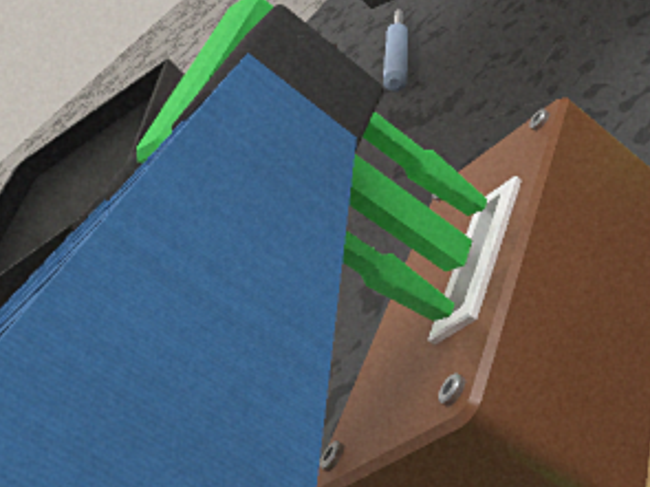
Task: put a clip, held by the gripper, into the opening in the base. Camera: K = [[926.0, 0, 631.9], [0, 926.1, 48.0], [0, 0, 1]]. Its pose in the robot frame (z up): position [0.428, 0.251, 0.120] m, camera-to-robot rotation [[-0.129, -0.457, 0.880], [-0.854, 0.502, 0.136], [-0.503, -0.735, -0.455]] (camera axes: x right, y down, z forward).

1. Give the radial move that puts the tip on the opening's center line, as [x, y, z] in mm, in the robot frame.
[6.1, 1.6, -0.9]
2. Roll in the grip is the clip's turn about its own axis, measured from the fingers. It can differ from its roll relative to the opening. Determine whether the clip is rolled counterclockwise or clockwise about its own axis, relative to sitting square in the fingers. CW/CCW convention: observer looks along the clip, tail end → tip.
Clockwise
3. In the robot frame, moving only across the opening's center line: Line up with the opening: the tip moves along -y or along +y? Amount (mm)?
+y, 2 mm
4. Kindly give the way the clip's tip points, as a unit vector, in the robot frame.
[0.09, -0.14, -0.99]
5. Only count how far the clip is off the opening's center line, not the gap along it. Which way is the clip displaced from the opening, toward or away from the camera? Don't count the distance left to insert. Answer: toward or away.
toward
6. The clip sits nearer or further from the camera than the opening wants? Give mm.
Nearer, 6 mm.
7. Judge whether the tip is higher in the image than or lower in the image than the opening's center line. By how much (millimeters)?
Lower, 2 mm
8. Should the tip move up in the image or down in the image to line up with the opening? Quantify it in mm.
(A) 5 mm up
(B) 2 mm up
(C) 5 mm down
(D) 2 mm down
B
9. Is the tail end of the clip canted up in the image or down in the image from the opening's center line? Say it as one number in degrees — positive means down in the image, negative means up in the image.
0
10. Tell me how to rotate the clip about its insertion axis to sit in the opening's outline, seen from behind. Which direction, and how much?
Counterclockwise, 8 degrees
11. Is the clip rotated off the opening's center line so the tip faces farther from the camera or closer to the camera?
Farther
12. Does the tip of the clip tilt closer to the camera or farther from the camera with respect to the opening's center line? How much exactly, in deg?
Farther, 11°
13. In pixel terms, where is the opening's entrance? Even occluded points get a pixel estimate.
(473, 252)
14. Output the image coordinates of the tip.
(461, 257)
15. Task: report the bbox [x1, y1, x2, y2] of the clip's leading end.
[431, 198, 488, 322]
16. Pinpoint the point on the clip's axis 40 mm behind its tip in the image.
(251, 107)
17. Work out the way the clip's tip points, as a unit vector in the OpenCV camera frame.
[0.61, 0.61, 0.51]
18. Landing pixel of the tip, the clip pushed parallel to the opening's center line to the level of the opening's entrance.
(477, 269)
